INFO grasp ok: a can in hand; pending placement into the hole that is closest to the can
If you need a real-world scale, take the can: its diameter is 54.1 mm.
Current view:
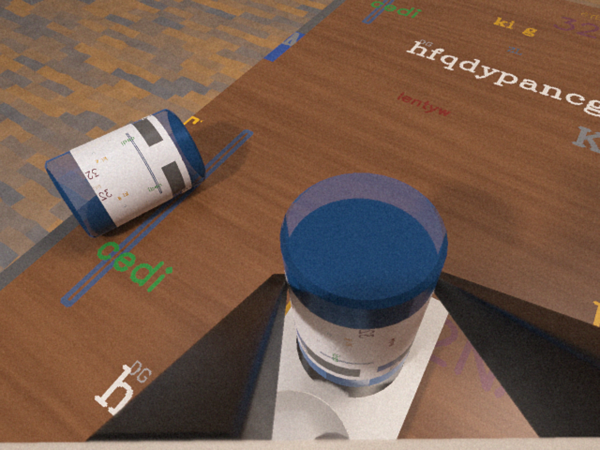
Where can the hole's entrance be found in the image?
[350, 340]
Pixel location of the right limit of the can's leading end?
[406, 341]
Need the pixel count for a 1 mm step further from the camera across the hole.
1.9
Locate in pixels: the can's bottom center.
[353, 330]
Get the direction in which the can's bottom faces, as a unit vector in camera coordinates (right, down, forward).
[0.07, 0.59, 0.80]
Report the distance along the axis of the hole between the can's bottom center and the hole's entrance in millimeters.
14 mm
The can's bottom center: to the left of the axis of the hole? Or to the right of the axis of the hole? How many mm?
0 mm
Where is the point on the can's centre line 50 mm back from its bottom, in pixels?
[358, 278]
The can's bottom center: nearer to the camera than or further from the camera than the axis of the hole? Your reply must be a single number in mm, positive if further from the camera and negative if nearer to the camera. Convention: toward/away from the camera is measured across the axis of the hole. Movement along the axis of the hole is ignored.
0
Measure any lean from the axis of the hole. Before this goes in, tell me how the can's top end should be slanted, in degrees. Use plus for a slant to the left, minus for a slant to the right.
-2°
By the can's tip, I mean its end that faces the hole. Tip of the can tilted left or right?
Right
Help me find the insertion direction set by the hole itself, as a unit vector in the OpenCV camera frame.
[0.03, 0.59, 0.80]
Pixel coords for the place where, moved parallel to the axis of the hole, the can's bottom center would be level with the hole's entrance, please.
[351, 341]
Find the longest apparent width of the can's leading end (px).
106 px
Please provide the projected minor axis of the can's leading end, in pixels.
98 px
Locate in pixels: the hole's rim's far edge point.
[360, 292]
